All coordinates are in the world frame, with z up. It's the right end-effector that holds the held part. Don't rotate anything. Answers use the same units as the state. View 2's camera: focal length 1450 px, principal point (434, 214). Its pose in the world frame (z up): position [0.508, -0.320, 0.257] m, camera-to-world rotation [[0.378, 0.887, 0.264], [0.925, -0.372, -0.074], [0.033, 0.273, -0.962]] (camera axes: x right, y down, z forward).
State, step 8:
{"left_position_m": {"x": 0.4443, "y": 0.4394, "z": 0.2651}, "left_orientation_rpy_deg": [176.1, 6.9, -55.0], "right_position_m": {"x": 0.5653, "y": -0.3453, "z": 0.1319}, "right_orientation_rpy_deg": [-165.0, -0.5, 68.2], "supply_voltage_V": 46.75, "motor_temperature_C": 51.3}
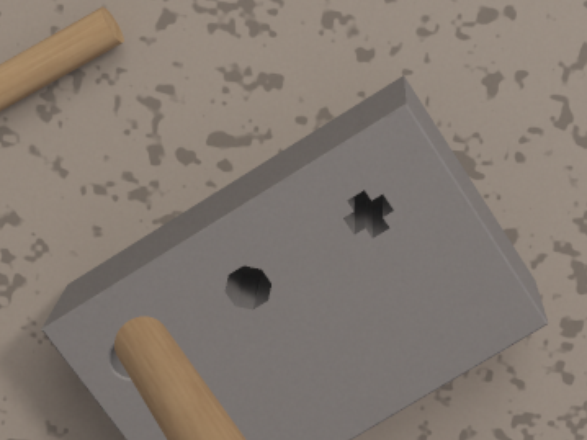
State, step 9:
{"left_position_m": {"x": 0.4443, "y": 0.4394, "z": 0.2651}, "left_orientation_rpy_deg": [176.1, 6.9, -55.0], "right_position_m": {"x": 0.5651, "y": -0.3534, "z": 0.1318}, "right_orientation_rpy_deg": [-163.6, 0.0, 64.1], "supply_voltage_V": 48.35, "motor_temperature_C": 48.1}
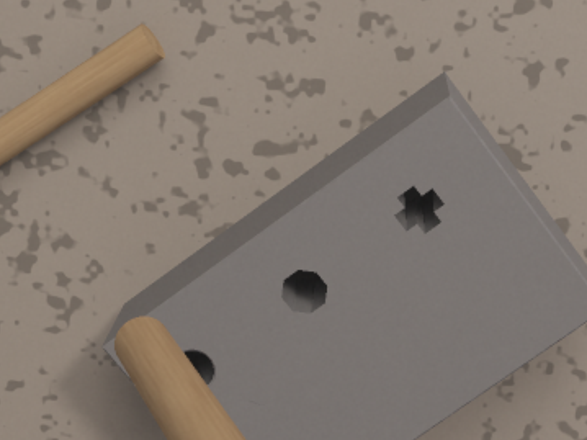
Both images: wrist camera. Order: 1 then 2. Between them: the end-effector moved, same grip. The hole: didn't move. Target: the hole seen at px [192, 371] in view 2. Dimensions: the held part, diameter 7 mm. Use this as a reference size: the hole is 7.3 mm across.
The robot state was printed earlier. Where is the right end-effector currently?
{"x": 0.5651, "y": -0.3534, "z": 0.1318}
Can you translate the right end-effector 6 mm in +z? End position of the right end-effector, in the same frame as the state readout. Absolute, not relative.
{"x": 0.5651, "y": -0.3534, "z": 0.1378}
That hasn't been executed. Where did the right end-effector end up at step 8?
{"x": 0.5653, "y": -0.3453, "z": 0.1319}
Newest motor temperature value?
48.1 C
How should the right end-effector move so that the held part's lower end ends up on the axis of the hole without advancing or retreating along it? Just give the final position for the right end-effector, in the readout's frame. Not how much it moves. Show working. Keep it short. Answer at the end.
Now at {"x": 0.5651, "y": -0.3534, "z": 0.1318}
Move by {"x": 0.0245, "y": -0.0124, "z": 0.0000}
x: 0.5651 + 0.0245 = 0.5896
y: -0.3534 - 0.0124 = -0.3658
z: 0.1318 + 0.0000 = 0.1318
Answer: {"x": 0.5896, "y": -0.3658, "z": 0.1318}
